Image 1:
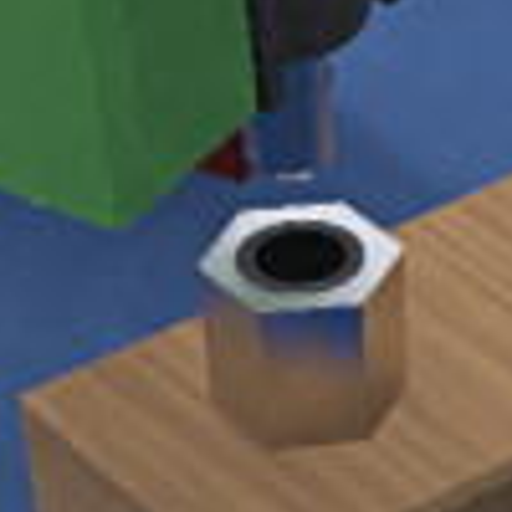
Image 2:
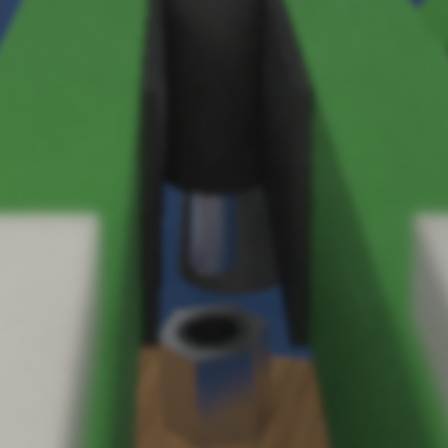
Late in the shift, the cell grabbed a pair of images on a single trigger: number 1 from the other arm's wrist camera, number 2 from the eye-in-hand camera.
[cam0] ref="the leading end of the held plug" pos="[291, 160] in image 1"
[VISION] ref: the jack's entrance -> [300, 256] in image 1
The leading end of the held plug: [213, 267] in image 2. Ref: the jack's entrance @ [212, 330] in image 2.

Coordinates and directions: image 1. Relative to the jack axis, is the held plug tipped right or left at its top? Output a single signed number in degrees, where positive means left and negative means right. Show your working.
Tip at [291, 160]
10 mm back along its center line: [277, 25]
If it were straight, that would be at [281, 19]
The difference has a component of 4.6 px left
At about 16.58 px/mm, that's 4.6 / 16.58 = 0.3 mm
Its top leans asin(0.3 / 10) = 2° that way, so its tip points right
=> 2
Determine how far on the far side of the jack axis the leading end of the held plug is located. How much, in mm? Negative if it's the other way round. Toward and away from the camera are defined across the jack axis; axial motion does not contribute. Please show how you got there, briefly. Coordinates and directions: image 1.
Image 1: tip at [291, 160], jack at [300, 256]
Image 2: tip at [213, 267], jack at [212, 330]
Let g be the gap along the axis, d the offset away from image 1's camera, and s the offset to the right in image 1
s ≈ -0.1 mm
In image 1 it looks 6.0 mm out along the axis: 0.83 g + 0.56 d = 6.0
In image 2 it looks 6.8 mm out along the axis: 0.87 g - 0.29 d + 0.4 s = 6.8
Solving: g = 7.7 mm, d = -0.6 mm
=> -0.6
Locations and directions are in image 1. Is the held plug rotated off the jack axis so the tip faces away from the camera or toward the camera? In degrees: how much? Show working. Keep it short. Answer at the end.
If it were straight, the held plug would be seen about 58° from end-on
It's seen about 54° from end-on
Its top leans 58 - 54 = 4° toward the camera, so its tip points away from the camera
=> 4 degrees away
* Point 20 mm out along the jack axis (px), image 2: [201, 167]
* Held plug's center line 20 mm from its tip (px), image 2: [213, 100]
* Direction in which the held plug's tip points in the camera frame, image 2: [0.00, 0.99, 0.16]
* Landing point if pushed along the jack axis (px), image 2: [217, 328]
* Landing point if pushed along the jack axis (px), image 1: [298, 262]
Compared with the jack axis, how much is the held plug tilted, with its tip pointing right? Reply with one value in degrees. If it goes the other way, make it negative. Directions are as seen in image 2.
-4
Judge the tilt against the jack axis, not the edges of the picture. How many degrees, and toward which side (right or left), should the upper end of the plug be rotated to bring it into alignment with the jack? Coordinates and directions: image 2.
4° to the left
